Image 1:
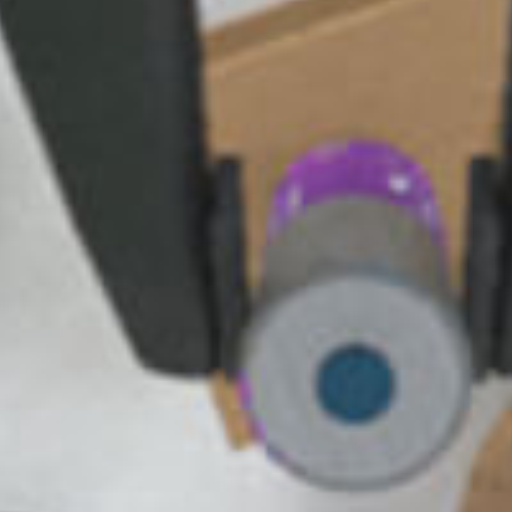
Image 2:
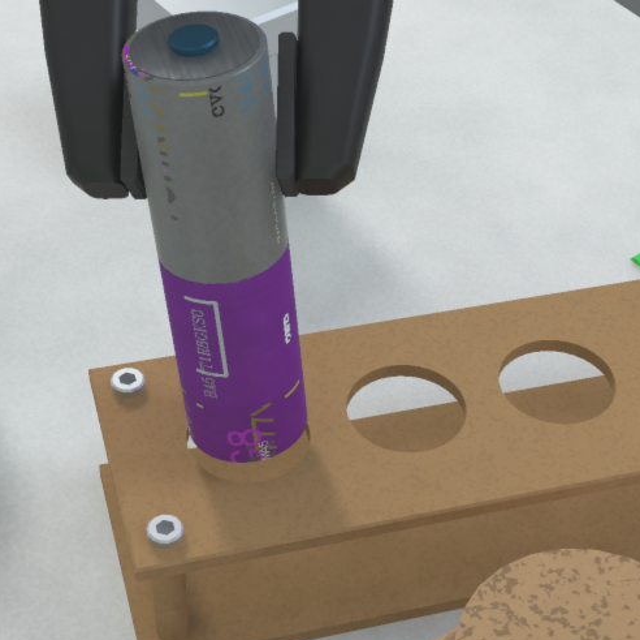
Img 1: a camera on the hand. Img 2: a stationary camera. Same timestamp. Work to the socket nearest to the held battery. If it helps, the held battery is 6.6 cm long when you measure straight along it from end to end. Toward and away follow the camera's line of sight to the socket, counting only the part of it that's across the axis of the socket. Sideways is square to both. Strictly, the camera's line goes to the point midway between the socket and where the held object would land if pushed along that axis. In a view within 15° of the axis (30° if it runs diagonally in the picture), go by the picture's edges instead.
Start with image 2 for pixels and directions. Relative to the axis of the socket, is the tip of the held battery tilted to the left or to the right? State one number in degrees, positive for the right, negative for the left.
5.6
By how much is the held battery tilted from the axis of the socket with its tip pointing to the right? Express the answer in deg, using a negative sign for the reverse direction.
5.6
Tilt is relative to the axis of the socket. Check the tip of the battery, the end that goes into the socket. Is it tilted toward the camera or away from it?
Toward the camera
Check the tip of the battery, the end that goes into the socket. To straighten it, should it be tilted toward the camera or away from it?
Away from it
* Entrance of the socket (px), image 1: (352, 214)
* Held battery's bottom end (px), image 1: (355, 223)
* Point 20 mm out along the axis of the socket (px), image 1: (372, 263)
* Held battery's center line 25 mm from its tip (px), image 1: (355, 272)
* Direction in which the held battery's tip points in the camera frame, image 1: [0.01, -0.26, 0.97]
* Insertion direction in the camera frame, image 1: [-0.09, -0.31, 0.94]
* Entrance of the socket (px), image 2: (248, 435)
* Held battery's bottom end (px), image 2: (248, 422)
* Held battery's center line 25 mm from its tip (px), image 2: (230, 294)
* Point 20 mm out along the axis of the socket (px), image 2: (247, 342)
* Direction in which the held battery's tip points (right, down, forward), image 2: [0.05, 0.74, 0.67]
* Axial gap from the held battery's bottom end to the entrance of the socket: 3.1 mm
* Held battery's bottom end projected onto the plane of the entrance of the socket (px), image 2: (248, 436)
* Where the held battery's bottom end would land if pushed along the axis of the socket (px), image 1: (352, 215)
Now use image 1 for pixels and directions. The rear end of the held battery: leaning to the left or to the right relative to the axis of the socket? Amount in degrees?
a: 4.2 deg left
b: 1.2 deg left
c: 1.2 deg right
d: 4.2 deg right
a
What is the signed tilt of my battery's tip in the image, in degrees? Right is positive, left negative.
4.2°
